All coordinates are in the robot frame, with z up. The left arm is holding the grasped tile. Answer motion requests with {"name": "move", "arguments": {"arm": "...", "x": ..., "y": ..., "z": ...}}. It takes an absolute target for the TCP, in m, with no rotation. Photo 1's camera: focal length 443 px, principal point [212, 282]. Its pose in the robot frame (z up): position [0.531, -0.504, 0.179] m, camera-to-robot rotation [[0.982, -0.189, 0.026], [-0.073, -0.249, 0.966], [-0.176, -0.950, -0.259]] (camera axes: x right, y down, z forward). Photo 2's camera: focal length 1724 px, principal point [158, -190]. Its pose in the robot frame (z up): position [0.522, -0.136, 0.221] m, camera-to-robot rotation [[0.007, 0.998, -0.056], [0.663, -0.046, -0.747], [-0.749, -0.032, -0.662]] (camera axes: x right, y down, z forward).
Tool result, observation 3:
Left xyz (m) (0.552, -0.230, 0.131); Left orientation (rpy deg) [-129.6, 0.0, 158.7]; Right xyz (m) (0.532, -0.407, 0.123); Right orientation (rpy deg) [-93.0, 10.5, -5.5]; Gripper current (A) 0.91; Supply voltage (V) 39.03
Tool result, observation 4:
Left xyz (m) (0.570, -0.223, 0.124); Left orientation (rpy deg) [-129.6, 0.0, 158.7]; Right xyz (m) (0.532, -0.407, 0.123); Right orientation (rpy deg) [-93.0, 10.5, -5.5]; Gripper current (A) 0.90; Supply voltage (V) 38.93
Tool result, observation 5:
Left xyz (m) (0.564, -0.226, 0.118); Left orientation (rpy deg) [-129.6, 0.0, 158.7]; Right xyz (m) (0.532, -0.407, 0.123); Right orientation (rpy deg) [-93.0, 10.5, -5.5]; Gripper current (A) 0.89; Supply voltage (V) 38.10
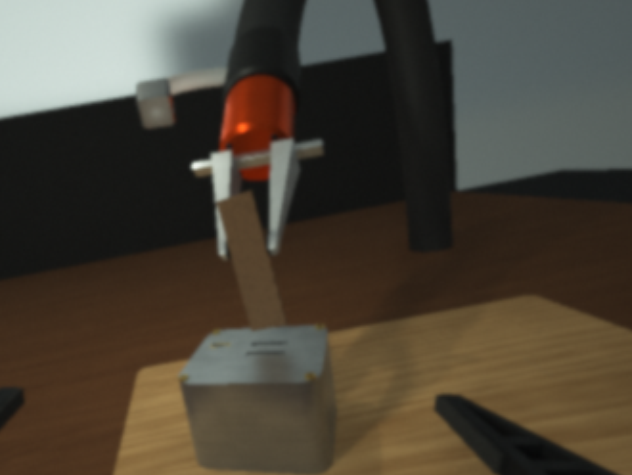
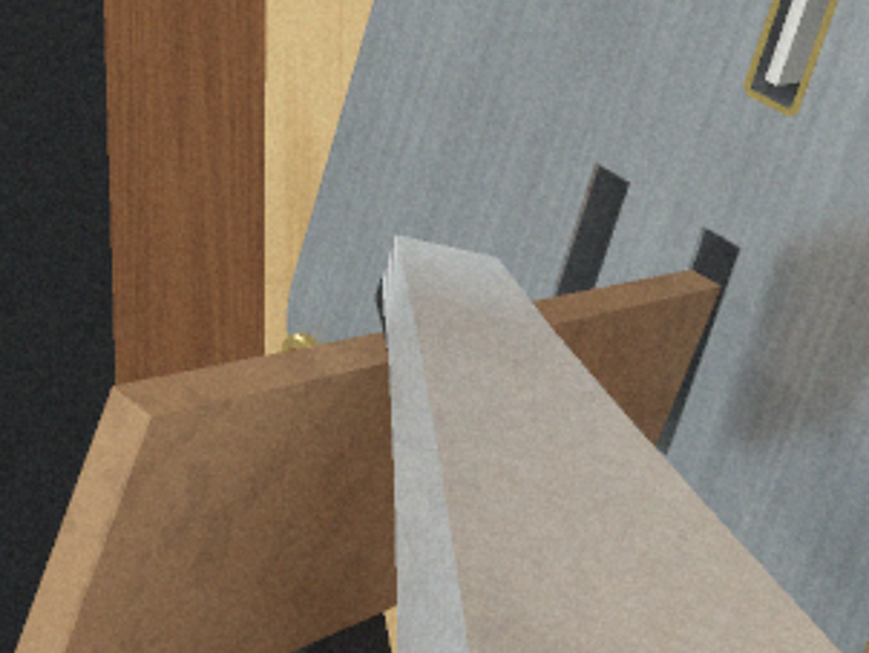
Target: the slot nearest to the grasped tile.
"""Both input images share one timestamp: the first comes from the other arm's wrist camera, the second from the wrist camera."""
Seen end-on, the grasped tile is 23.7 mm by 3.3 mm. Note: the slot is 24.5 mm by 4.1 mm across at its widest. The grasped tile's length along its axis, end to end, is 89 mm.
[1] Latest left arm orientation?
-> [-129.6, 0.0, 158.7]
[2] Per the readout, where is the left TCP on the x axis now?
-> 0.564
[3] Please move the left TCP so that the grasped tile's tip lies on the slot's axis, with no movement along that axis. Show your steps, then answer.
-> Now at (0.564, -0.226, 0.118)
Move by (-0.002, -0.003, 0.000)
x: 0.564 - 0.002 = 0.562
y: -0.226 - 0.003 = -0.229
z: 0.118 + 0.000 = 0.118
=> {"name": "move", "arguments": {"arm": "left", "x": 0.562, "y": -0.229, "z": 0.118}}
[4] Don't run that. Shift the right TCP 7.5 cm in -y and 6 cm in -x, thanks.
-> {"name": "move", "arguments": {"arm": "right", "x": 0.472, "y": -0.482, "z": 0.123}}
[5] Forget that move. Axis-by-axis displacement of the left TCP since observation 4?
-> (-0.006, -0.003, -0.006)
